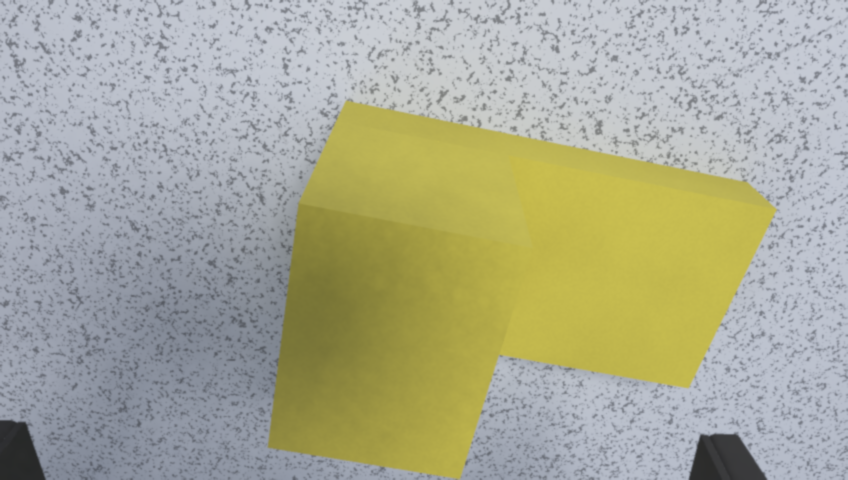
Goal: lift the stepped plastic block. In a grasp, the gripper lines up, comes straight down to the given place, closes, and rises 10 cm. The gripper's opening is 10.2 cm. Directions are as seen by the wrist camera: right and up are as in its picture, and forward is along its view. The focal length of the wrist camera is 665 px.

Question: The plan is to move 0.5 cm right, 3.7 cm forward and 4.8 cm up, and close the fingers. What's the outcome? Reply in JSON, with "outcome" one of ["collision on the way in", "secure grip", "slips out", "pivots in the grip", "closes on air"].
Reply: {"outcome": "secure grip"}

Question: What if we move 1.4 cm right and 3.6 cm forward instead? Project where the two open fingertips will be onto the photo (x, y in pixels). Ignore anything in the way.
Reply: [206, 401] and [690, 410]
